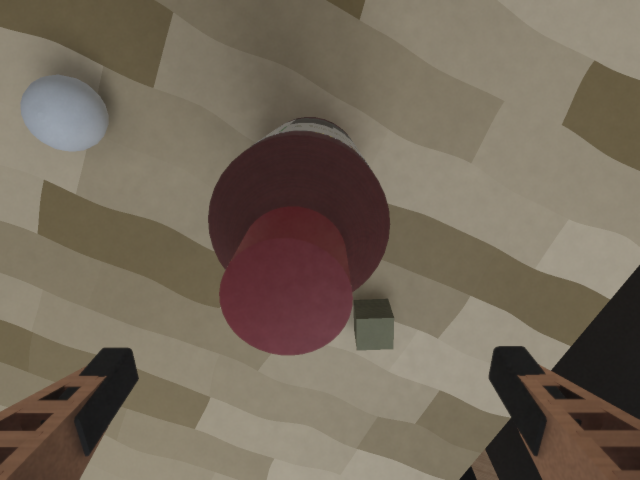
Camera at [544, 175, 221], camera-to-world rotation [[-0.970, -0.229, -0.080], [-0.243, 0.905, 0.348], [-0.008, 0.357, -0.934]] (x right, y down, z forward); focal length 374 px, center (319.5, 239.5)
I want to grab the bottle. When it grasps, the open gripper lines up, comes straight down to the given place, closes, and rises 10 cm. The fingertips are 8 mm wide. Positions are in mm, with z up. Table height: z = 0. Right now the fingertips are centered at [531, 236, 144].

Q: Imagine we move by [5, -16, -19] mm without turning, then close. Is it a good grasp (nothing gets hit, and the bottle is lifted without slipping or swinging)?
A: Yes
